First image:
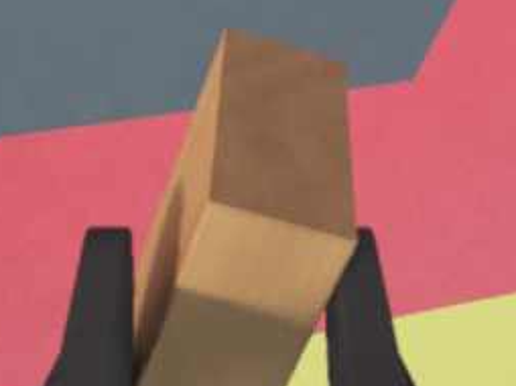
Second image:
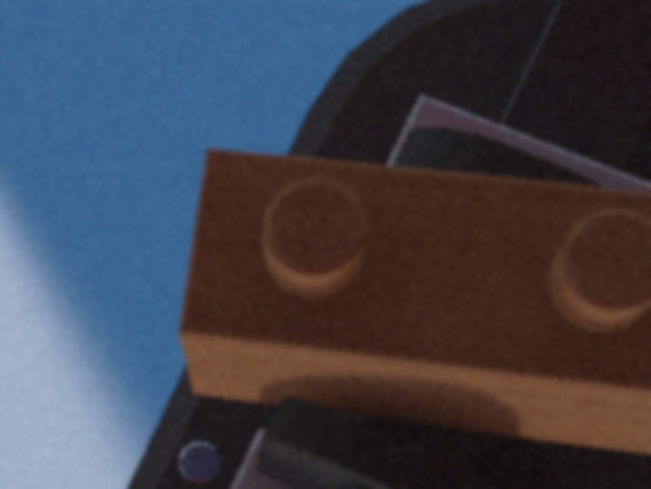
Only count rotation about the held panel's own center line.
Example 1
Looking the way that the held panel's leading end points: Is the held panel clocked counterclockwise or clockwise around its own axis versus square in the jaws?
Clockwise
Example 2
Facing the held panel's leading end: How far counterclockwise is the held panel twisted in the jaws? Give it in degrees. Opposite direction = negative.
+17
